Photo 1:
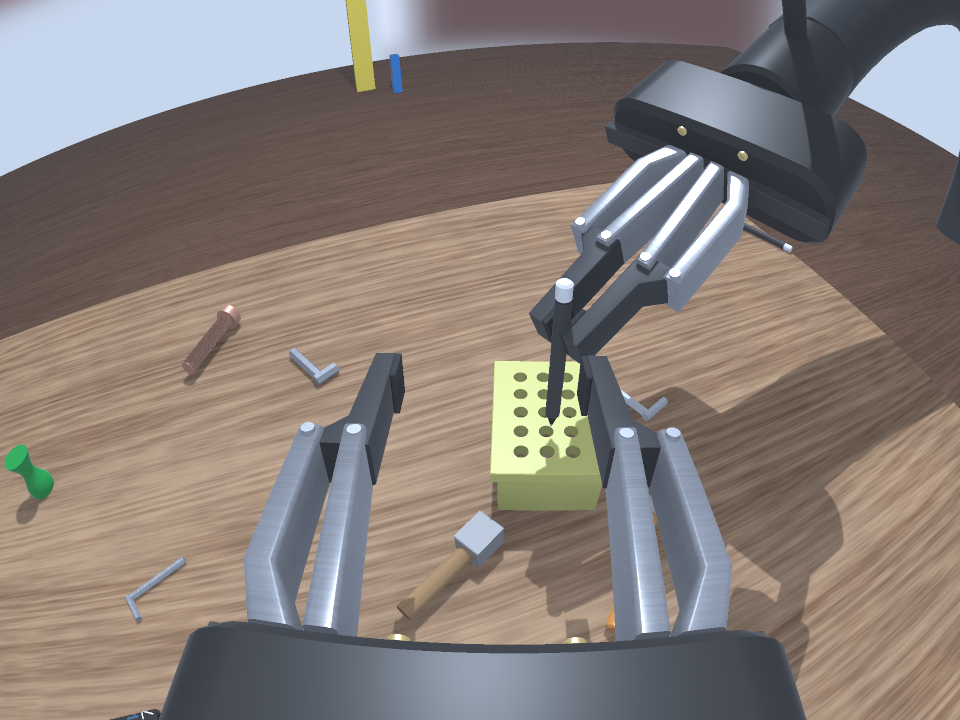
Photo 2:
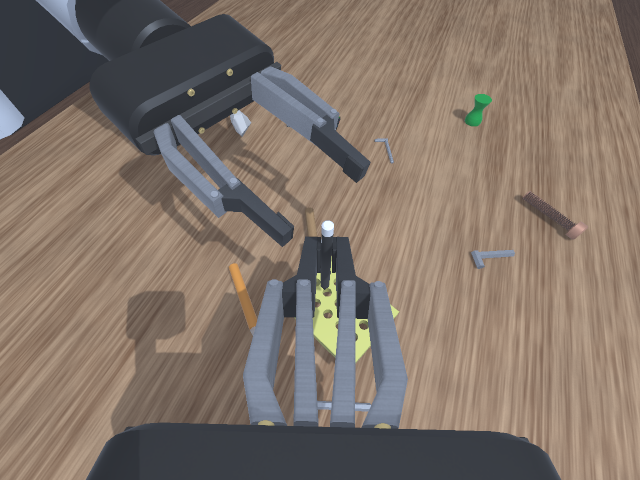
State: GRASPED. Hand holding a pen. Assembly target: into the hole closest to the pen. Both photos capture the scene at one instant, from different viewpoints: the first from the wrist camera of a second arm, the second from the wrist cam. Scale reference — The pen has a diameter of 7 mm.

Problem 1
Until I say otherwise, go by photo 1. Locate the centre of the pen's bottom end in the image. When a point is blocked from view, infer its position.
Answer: (551, 425)
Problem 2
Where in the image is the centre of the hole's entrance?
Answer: (546, 431)
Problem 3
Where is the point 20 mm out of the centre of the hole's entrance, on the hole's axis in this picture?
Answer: (548, 405)
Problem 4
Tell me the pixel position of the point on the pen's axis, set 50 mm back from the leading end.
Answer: (558, 351)
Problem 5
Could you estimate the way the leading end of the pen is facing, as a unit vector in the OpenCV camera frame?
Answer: [0.03, 0.72, 0.69]
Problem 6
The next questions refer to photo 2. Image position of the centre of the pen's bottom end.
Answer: (324, 289)
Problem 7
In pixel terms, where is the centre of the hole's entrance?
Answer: (327, 292)
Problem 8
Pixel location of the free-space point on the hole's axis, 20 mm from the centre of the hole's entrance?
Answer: (328, 281)
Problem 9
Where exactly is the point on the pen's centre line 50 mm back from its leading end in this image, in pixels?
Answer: (326, 257)
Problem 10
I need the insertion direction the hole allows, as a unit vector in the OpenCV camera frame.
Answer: [-0.01, 0.55, 0.83]
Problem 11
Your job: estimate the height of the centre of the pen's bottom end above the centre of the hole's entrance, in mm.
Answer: 6.1 mm
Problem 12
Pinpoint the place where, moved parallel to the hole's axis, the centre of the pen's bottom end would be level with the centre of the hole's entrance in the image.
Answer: (324, 293)
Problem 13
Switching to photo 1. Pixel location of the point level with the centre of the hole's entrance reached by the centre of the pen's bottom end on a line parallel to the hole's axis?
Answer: (550, 433)
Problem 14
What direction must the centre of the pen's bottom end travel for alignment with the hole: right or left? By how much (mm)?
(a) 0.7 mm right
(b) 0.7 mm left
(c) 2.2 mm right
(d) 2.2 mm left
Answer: d
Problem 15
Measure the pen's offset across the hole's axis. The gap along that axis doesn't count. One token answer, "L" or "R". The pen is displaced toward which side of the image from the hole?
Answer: R
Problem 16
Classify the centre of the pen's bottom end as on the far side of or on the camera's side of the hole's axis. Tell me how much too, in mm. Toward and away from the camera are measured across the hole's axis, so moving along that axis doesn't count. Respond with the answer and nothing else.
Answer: camera's side, 1.0 mm
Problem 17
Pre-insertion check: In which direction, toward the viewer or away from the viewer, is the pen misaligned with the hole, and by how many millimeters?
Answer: Toward the viewer, 1.0 mm
